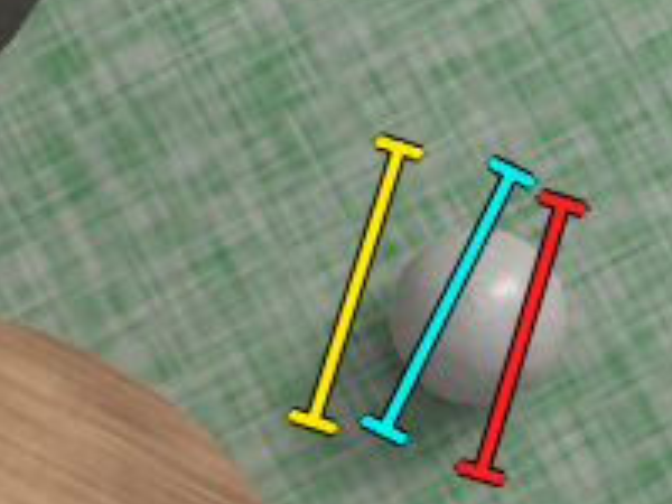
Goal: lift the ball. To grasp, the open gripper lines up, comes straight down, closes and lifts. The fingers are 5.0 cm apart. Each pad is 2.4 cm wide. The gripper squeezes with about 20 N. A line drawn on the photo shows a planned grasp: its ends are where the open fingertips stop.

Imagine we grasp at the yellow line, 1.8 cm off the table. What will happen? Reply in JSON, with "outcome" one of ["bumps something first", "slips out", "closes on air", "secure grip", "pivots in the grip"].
{"outcome": "slips out"}
